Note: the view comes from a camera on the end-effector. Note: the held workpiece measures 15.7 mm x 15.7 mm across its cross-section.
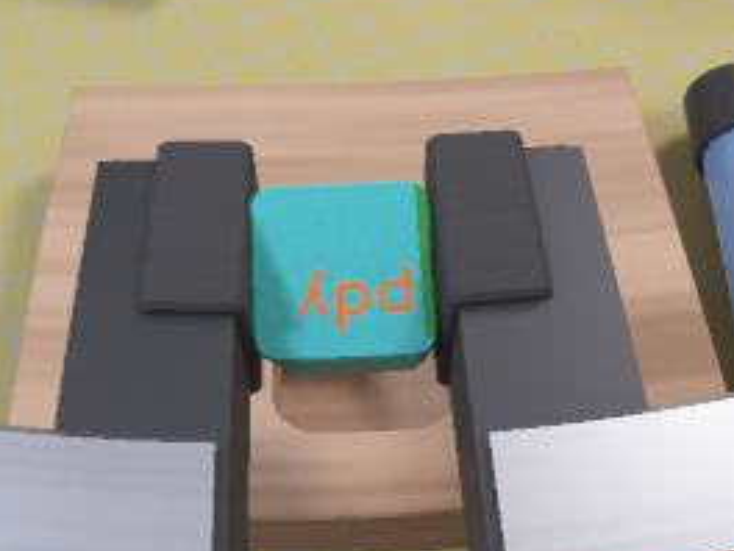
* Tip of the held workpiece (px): (351, 305)
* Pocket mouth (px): (361, 352)
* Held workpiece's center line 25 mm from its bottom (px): (342, 273)
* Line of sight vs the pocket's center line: 27°
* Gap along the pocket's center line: 0.0197 m
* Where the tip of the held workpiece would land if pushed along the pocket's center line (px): (354, 379)
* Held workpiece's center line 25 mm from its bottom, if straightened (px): (347, 172)

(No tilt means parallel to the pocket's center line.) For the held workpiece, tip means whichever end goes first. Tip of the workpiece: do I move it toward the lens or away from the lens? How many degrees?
Toward the lens, 23°

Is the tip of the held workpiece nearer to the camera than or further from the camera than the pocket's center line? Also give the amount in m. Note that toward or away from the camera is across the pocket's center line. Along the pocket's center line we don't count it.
Nearer, 0.0040 m

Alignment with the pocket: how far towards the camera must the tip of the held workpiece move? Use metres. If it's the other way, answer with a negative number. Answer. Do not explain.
-0.0040
